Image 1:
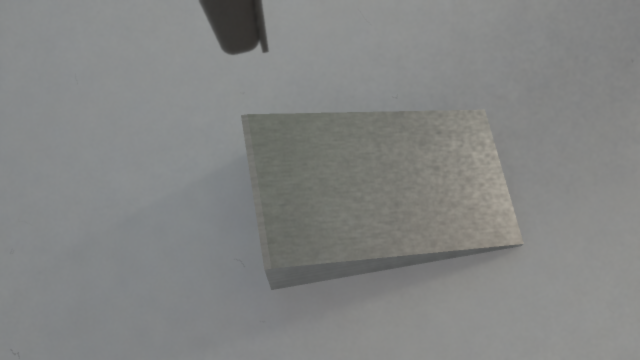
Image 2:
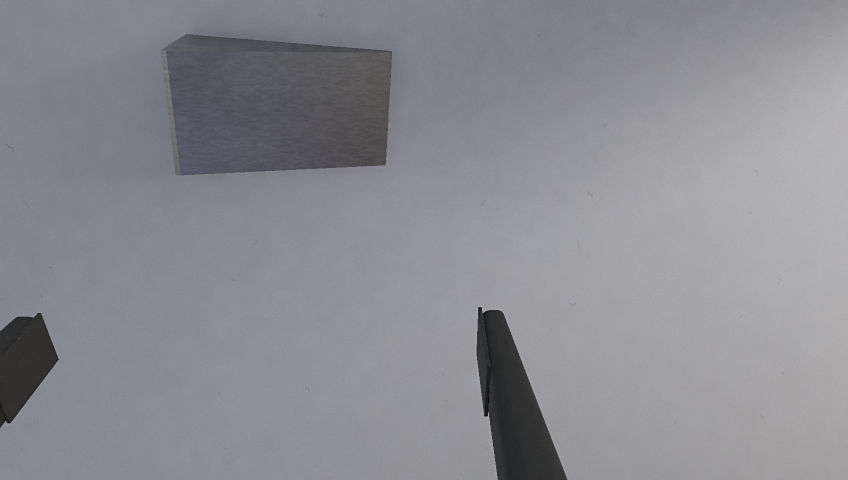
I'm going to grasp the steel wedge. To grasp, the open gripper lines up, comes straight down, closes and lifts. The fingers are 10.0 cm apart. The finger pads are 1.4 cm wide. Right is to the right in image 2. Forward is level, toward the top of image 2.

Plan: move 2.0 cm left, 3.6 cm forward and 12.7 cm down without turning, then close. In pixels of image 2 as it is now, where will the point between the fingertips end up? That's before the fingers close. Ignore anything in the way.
(269, 52)

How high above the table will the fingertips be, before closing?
1.3 cm

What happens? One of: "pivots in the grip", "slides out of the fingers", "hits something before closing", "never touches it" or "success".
slides out of the fingers

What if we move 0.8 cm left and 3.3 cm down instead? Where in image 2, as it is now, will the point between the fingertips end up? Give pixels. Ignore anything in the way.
(260, 259)

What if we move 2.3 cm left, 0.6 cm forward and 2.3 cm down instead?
(192, 260)
